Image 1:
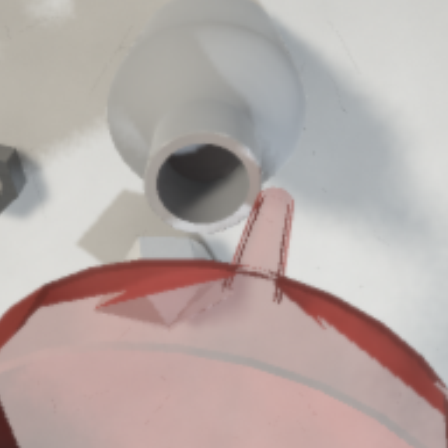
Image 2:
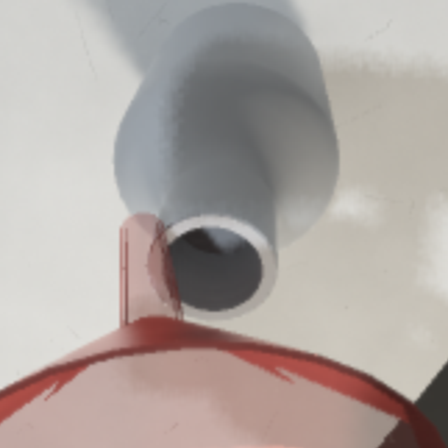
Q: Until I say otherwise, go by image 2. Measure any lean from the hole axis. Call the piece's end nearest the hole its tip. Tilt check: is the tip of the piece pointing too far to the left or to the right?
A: left

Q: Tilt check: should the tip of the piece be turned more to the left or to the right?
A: right

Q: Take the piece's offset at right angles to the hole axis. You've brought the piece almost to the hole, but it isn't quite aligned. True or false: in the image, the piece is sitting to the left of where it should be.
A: True

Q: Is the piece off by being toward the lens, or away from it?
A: Toward the lens, 6 mm.

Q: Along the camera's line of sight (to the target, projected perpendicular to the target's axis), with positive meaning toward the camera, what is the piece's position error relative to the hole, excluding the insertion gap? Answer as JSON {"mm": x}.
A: {"mm": 6}

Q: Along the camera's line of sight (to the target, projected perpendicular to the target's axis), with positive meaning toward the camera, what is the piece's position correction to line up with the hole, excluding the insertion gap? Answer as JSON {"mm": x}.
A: {"mm": -6}
